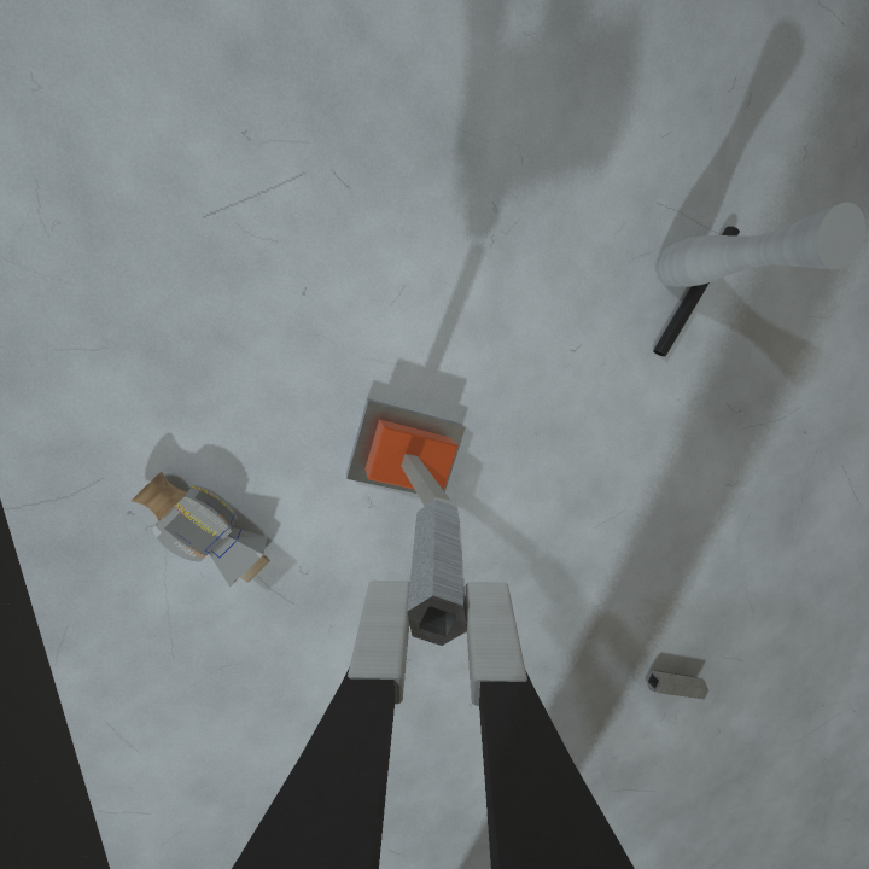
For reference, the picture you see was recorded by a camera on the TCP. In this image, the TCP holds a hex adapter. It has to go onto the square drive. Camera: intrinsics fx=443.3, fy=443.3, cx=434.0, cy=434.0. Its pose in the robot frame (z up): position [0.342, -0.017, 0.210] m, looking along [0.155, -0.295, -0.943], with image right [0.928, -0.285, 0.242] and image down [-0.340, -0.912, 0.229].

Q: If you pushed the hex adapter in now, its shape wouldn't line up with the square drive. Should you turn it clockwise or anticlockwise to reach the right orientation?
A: Turn it anticlockwise.

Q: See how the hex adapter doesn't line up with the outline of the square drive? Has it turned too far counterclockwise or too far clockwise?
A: clockwise

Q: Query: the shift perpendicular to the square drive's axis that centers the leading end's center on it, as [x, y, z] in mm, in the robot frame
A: [2.7, -1.5, 0.0]

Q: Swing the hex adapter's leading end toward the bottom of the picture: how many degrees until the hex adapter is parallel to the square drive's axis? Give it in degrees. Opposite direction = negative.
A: 8

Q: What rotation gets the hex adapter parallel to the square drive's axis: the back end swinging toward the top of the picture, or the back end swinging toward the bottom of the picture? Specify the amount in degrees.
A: up, 8°

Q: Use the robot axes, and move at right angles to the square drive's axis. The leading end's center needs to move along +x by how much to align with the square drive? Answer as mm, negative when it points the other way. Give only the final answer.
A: 3

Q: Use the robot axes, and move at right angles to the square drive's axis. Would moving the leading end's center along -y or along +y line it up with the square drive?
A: -y

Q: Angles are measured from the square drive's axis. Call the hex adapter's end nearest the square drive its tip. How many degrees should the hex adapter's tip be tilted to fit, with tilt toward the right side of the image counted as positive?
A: -15°

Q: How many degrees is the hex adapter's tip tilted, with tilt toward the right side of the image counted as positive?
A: 15°

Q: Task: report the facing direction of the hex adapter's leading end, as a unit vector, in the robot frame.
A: [0.28, 0.06, -0.96]

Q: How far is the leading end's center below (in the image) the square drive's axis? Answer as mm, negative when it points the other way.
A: -1
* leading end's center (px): (438, 519)
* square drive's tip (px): (440, 507)
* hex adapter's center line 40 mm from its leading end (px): (437, 616)
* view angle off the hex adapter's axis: 32°
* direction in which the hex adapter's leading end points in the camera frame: [0.02, -0.37, 0.93]
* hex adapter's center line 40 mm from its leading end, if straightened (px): (483, 592)
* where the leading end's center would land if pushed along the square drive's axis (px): (431, 507)
